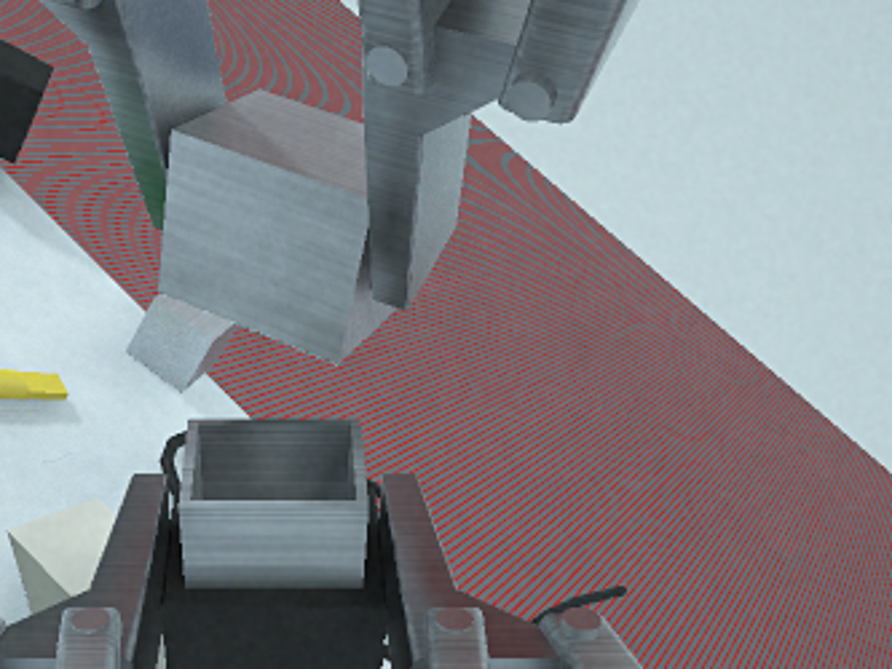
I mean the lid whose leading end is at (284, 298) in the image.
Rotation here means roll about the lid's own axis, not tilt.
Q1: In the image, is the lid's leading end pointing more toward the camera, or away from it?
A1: Away
